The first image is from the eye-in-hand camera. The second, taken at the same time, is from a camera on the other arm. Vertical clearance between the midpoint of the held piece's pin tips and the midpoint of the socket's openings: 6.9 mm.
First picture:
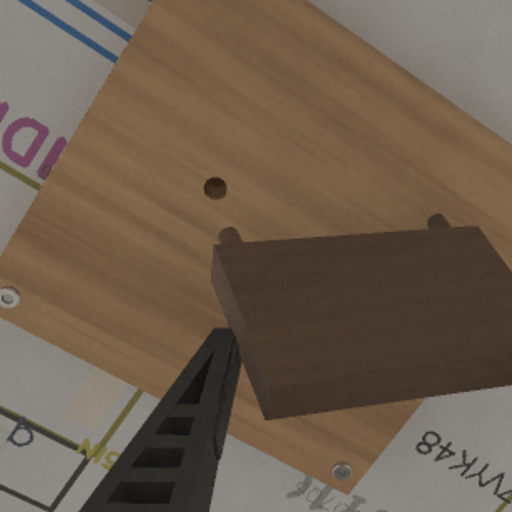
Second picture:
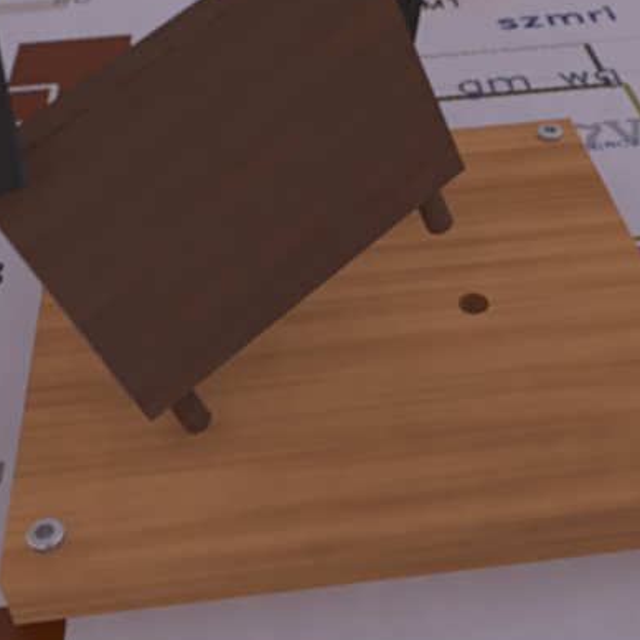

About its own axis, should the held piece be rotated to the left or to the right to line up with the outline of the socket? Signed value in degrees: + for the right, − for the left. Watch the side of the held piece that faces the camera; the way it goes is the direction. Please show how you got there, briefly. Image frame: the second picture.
Across its leading end, its midline runs from (189, 434) to (451, 220)
Matched to the socket, that would run from (171, 384) to (487, 258)
So it's rolled about 29° to the right
Final answer: -29
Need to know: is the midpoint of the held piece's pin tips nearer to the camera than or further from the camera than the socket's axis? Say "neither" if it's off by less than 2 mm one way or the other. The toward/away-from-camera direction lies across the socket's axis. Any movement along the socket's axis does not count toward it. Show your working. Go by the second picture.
The second picture: leading end at (325, 323), socket at (327, 318)
The first picture: leading end at (335, 226), socket at (307, 244)
Let g be the gap along the axis, d the offset away from the second picture's camera, and s the offset to the right in the second picture
s ≈ -0.4 mm
In the second picture it looks -0.7 mm out along the axis: 0.74 g + 0.67 d = -0.7
In the first picture it looks 6.1 mm across the axis (right is positive): -0.68 d - 0.73 s = 6.1
Solving: g = 6.8 mm, d = -8.5 mm
Final answer: nearer
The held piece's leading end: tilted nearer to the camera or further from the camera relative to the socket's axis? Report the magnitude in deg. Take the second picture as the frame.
nearer, 2°
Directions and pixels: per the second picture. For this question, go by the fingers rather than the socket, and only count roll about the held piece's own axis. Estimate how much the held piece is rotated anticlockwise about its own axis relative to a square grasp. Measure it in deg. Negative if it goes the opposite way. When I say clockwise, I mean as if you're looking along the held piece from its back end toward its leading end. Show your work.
Across its leading end, its midline runs from (189, 434) to (451, 220)
Square in the fingers, that would run from (207, 448) to (429, 212)
So it's rolled about 11° clockwise
Final answer: -11
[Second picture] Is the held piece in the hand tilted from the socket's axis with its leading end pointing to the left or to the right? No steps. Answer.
right
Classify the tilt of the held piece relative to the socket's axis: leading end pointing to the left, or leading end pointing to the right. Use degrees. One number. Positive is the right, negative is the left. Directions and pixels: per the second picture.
+21
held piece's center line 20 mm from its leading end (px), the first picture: (369, 286)
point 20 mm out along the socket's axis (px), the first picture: (311, 283)
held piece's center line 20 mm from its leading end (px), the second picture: (264, 217)
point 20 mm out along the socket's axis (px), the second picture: (320, 212)
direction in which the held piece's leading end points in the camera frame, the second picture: [0.39, 0.71, 0.59]
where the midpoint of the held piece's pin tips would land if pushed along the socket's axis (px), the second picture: (327, 358)
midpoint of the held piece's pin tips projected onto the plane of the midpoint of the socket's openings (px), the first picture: (333, 214)
